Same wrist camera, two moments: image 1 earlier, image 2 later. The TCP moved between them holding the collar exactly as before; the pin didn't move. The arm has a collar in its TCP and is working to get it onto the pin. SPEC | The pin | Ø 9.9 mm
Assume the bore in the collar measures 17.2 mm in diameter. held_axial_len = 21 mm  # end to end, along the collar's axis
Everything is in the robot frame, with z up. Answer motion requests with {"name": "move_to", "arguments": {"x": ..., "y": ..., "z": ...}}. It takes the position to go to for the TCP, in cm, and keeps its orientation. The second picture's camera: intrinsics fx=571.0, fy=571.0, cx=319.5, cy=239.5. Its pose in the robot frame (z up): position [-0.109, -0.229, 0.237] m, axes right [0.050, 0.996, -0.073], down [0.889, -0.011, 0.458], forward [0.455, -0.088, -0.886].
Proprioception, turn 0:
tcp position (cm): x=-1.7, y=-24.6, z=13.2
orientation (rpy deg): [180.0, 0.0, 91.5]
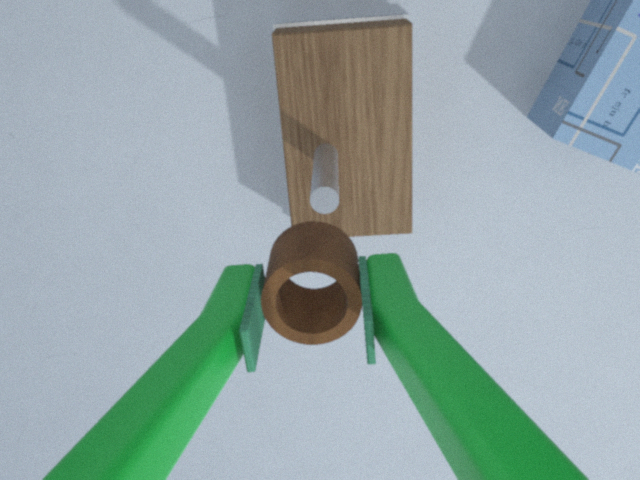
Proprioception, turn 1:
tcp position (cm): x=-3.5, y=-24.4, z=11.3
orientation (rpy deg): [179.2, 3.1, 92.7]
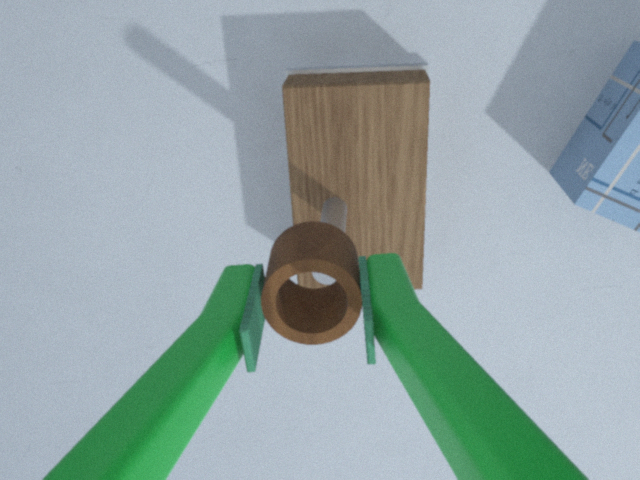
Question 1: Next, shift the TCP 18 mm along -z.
{"name": "move_to", "arguments": {"x": -3.5, "y": -24.4, "z": 9.5}}
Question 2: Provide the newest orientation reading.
[179.2, 3.1, 92.7]
